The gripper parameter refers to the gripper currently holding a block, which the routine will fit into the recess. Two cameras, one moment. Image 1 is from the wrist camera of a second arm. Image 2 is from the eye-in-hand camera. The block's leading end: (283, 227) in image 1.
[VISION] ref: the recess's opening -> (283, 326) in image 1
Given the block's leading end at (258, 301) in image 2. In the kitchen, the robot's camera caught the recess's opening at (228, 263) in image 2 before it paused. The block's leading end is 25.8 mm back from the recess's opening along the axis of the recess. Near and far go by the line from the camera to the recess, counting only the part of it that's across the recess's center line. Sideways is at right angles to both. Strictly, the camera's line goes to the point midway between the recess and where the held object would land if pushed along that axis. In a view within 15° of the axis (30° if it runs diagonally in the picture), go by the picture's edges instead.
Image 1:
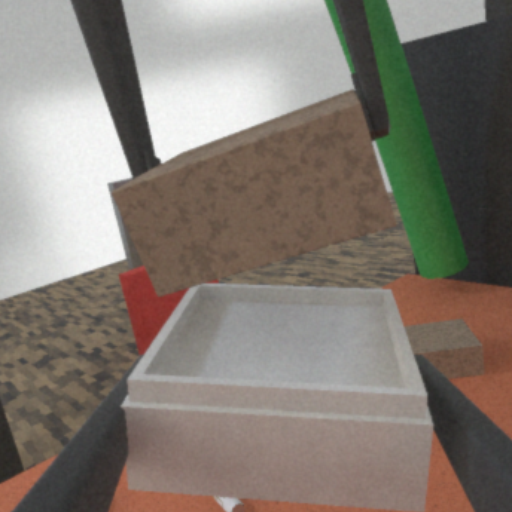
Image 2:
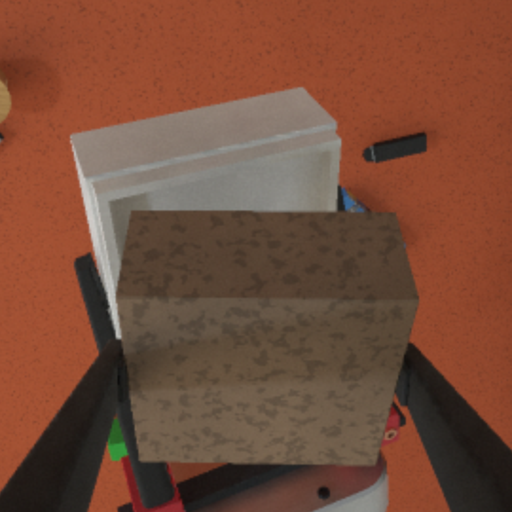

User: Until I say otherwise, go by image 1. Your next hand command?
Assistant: Tilt the block's back end 20 deg to the right, pivoting on its leading end. Roll it 2 deg anticlockwise, as seen from its back end. Move the block 9 mm toward the viewer. Then push it straight in.

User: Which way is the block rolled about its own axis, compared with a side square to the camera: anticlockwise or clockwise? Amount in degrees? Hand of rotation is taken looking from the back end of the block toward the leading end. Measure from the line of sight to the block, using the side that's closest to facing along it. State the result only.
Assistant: 11 deg clockwise
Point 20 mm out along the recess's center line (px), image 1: (284, 256)
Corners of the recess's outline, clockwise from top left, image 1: (199, 285), (383, 291), (412, 388), (142, 374)
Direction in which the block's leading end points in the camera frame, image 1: [0.35, 0.90, 0.28]
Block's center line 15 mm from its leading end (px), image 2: (259, 348)
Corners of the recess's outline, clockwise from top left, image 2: (108, 201), (331, 150), (321, 311), (138, 363)
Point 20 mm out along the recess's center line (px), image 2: (253, 310)
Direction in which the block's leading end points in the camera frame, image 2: [0.03, -0.66, 0.75]
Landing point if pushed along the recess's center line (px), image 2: (224, 240)
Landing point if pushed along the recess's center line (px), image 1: (282, 314)

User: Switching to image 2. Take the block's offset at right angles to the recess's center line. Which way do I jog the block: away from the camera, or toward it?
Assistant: away

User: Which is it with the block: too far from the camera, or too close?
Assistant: Too close to the camera, 8 mm.
